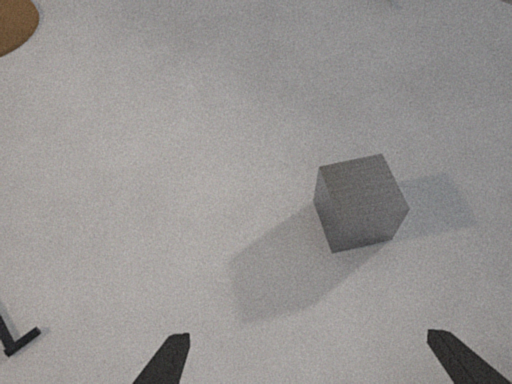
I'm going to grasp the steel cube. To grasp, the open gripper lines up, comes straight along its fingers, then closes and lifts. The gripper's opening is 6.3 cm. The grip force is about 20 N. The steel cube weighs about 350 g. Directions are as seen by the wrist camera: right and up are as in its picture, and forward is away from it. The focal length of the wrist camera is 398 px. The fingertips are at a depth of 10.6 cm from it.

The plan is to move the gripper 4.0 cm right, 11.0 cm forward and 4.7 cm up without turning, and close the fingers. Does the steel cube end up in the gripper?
Yes.

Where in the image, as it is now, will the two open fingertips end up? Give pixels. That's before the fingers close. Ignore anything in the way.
(296, 178) and (412, 175)
